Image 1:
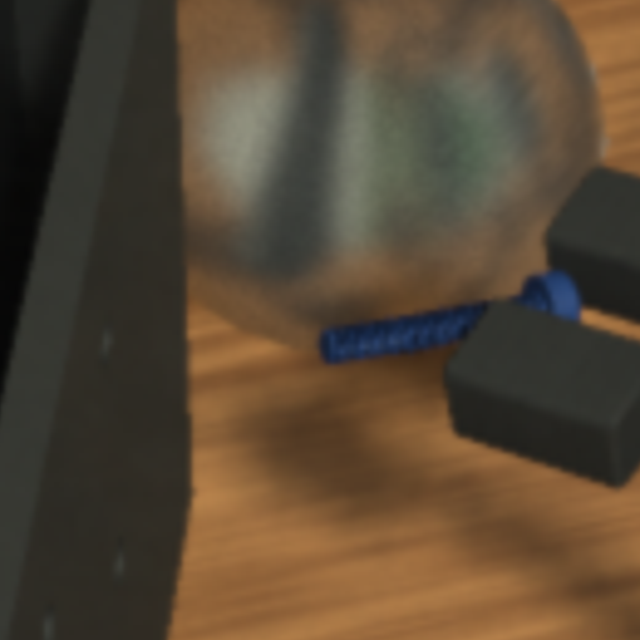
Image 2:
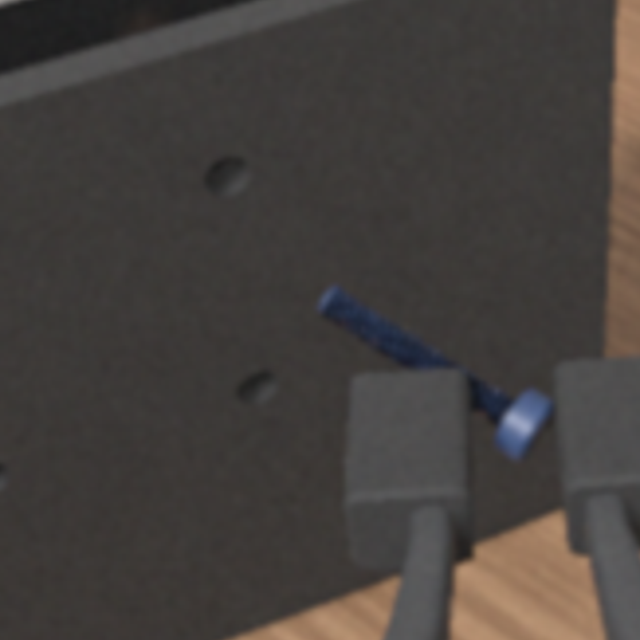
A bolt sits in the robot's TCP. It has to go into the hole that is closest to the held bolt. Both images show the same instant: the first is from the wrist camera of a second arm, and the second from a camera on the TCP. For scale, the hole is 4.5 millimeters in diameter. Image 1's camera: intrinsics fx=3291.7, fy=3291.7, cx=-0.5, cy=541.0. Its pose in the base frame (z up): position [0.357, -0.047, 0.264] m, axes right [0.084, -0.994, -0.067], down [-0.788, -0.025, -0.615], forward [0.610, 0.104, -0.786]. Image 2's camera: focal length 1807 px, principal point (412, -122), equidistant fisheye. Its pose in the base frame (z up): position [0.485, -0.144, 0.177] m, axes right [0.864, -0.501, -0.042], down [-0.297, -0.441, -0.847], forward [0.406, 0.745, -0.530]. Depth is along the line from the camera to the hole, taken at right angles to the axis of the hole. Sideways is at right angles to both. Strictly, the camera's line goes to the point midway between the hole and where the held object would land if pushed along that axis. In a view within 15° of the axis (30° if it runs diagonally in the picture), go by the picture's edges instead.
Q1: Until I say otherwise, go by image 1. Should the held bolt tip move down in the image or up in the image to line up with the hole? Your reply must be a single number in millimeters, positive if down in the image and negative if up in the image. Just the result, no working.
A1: 1
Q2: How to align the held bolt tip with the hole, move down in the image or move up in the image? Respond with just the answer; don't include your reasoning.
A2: down
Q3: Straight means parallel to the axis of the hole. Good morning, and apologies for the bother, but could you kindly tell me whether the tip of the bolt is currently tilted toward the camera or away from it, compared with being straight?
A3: Toward
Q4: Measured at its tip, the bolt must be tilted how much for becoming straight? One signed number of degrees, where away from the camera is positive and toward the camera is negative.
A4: +29°
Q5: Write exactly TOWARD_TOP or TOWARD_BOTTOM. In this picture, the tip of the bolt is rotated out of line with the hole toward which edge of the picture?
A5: TOWARD_BOTTOM
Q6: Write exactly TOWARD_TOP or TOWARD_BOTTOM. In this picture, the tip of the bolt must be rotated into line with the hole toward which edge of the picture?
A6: TOWARD_TOP
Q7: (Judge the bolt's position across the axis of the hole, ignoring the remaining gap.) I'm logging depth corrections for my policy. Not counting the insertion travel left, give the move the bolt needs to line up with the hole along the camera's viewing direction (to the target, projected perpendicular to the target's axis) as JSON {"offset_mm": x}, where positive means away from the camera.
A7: {"offset_mm": -3}
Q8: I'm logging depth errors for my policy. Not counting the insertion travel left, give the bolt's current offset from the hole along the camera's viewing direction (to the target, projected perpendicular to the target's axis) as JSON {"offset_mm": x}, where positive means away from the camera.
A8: {"offset_mm": 3}
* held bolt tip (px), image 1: (325, 347)
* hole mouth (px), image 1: (106, 340)
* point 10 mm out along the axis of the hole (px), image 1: (233, 351)
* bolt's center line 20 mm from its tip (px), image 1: (549, 307)
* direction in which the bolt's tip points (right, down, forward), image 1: [-0.93, 0.18, -0.31]
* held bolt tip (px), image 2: (328, 300)
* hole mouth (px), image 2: (227, 176)
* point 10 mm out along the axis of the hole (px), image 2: (267, 245)
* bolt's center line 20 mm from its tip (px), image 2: (526, 426)
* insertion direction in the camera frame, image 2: [-0.42, -0.46, 0.78]
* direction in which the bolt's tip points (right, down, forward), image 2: [-0.81, -0.44, 0.39]
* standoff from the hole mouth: 17 mm
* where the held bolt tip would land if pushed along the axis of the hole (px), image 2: (255, 182)
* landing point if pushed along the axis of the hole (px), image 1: (112, 329)
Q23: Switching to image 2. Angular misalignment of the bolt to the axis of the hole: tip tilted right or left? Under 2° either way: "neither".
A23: left
